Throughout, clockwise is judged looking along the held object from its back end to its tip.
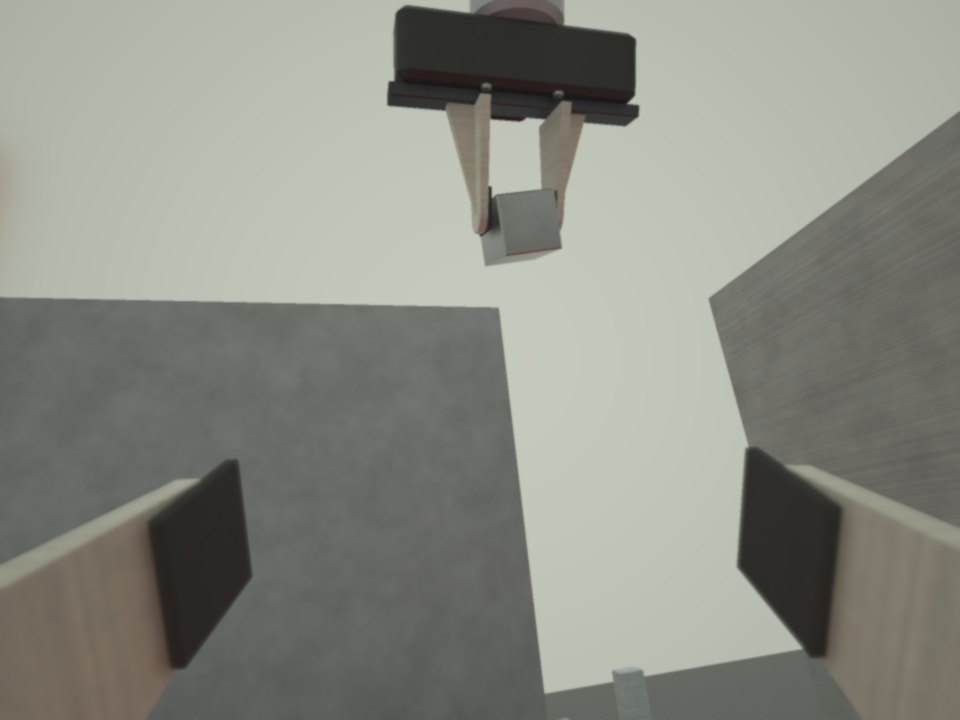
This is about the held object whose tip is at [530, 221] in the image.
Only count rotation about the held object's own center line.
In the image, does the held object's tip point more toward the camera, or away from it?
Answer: toward
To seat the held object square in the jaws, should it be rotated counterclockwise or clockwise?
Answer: counterclockwise
